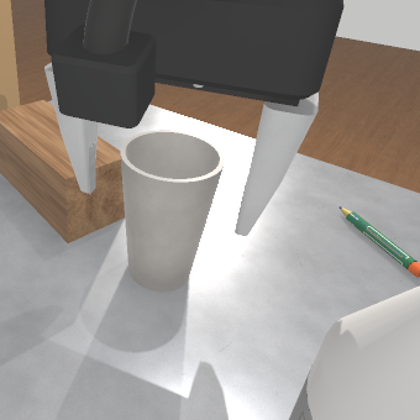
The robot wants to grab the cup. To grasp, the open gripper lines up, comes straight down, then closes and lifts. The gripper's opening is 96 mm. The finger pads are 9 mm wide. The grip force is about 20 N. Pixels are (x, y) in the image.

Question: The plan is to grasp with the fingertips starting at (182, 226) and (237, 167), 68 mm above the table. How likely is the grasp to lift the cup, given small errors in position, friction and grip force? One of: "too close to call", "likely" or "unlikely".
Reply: unlikely
